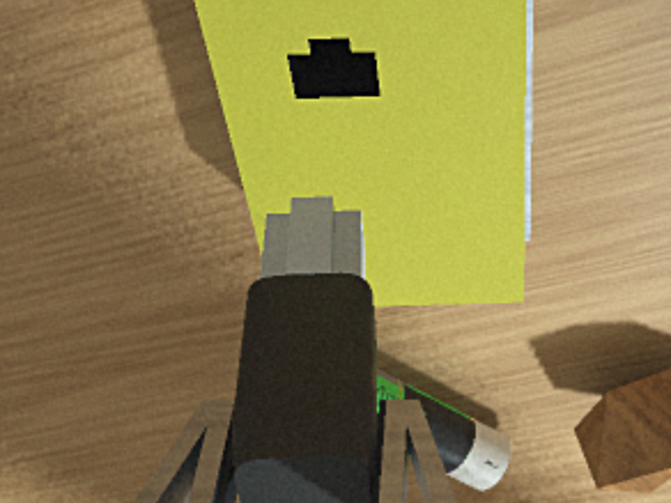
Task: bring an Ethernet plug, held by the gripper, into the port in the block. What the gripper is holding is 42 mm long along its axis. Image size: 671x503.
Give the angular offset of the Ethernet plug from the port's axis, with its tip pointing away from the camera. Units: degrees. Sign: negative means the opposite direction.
6
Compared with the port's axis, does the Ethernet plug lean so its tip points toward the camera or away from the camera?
away
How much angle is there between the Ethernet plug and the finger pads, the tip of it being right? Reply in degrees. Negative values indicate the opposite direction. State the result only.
-4
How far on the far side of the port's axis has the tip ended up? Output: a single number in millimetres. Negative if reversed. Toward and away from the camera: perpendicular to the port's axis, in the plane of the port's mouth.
3
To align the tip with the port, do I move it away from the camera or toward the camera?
toward
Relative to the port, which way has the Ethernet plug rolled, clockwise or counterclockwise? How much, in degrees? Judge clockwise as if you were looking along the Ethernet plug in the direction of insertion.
2° clockwise
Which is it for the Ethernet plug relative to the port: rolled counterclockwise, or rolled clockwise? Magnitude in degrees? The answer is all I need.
2° clockwise
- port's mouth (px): (334, 75)
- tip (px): (316, 232)
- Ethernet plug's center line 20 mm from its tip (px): (311, 340)
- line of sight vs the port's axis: 35°
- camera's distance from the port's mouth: 15.4 cm
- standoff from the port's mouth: 29 mm
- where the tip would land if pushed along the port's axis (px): (335, 92)
